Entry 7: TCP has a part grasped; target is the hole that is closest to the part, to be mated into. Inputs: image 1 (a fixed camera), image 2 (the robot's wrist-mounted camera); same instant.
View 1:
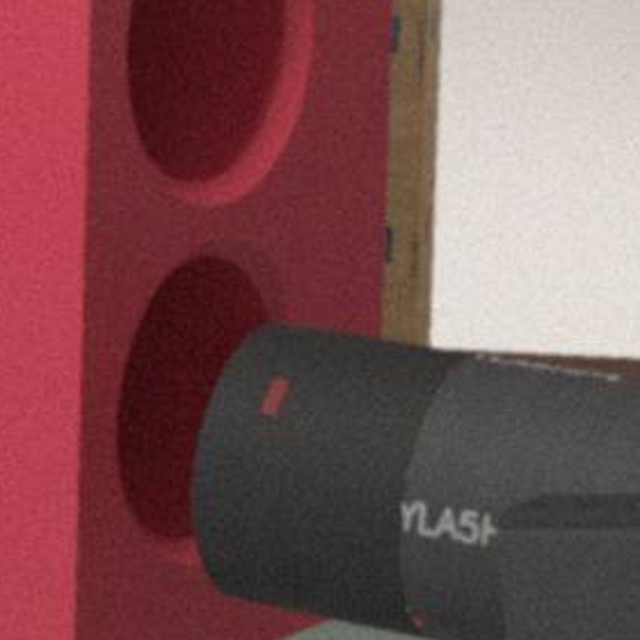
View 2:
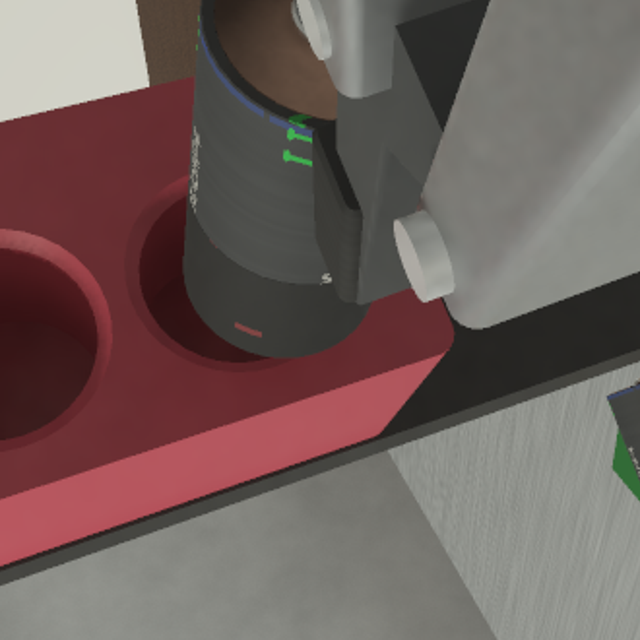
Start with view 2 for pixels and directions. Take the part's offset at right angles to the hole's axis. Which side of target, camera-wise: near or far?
Near.
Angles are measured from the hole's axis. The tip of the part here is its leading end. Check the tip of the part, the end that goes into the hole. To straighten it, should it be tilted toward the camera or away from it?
Away from it
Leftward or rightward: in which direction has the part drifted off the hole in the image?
Rightward
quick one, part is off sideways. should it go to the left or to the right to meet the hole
to the left
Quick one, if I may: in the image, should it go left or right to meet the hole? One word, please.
left
